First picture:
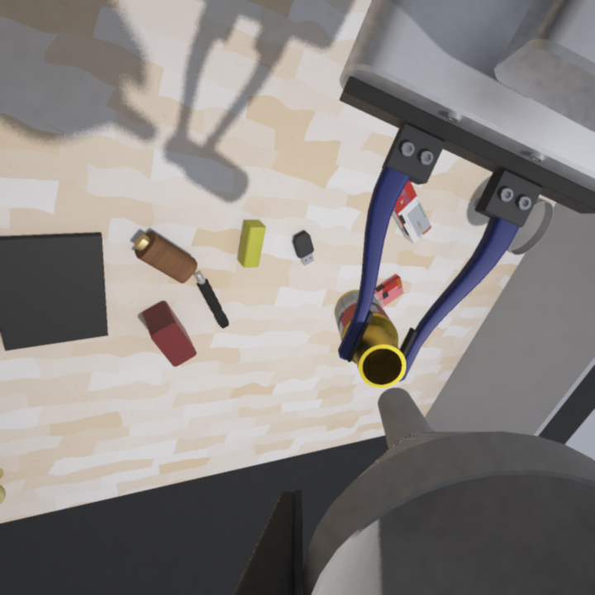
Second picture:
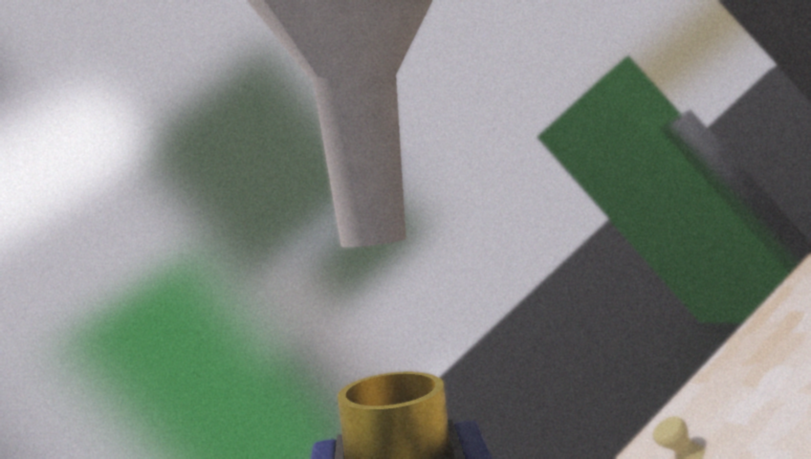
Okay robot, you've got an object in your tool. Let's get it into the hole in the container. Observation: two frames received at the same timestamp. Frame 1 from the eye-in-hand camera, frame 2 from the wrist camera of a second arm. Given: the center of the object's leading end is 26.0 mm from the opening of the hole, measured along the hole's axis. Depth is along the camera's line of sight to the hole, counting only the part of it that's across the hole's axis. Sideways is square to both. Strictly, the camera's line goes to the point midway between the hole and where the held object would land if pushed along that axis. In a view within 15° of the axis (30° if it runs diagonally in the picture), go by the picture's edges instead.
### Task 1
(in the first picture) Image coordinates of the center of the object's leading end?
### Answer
(394, 402)

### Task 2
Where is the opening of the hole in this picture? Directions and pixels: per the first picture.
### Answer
(382, 366)

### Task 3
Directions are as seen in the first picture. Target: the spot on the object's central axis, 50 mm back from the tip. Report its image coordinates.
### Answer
(442, 512)

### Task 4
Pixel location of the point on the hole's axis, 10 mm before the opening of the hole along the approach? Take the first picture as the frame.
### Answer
(387, 377)

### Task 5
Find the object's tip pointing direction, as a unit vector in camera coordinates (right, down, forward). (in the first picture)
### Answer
[0.00, -0.27, 0.96]

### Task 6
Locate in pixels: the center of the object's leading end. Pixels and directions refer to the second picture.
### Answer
(373, 242)

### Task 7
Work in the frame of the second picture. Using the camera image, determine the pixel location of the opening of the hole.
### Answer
(390, 388)

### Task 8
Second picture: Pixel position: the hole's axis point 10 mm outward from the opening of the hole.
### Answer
(384, 333)

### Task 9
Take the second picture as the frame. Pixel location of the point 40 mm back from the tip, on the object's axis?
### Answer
(347, 13)

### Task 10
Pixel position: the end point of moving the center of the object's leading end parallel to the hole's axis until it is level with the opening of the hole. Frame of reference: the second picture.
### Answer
(390, 385)

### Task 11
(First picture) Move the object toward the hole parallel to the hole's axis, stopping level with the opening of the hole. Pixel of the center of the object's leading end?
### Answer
(380, 370)

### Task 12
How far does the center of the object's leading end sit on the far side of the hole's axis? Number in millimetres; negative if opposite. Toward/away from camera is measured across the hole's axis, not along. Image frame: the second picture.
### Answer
2

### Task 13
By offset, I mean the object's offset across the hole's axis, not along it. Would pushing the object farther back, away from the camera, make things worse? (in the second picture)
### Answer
Yes
